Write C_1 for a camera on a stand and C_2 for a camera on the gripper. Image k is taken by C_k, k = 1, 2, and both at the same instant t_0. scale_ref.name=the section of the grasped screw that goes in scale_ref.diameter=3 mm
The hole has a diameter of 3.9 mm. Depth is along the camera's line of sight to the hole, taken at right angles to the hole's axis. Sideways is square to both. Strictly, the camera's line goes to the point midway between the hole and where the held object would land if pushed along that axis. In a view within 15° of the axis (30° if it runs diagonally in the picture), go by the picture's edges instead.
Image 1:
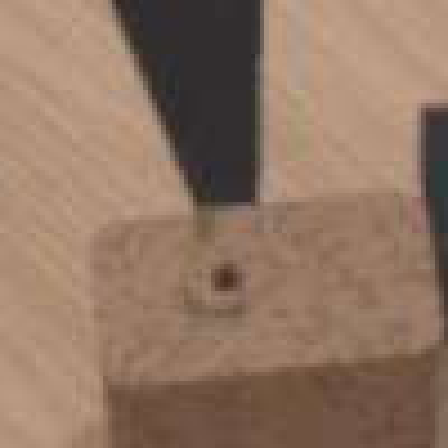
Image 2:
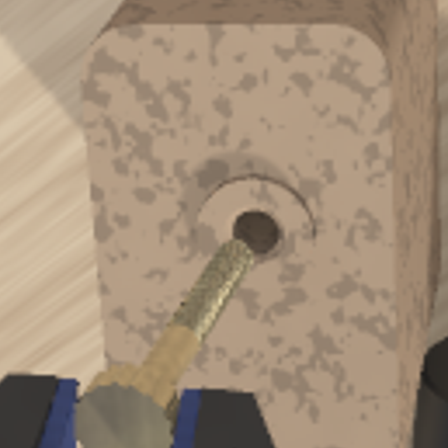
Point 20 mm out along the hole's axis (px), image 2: [214, 334]
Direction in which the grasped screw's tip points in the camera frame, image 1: [-0.10, 0.52, 0.85]
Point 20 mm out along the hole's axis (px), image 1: [221, 196]
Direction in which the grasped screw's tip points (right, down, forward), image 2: [0.26, -0.48, 0.84]
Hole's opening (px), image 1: [226, 277]
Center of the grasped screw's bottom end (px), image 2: [235, 256]
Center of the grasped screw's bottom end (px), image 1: [204, 235]
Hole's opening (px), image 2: [254, 235]
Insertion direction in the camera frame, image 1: [-0.03, 0.62, 0.79]
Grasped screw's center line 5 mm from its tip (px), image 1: [205, 218]
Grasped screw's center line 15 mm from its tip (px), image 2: [178, 344]
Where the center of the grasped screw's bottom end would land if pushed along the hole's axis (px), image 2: [256, 206]
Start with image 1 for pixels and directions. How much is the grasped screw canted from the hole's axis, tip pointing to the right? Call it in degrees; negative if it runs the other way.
-3
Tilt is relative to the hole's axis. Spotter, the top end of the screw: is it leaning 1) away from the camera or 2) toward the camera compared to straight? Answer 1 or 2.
2
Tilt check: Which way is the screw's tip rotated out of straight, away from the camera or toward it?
The tip is rotated 7° away from the camera.
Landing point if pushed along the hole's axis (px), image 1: [206, 278]
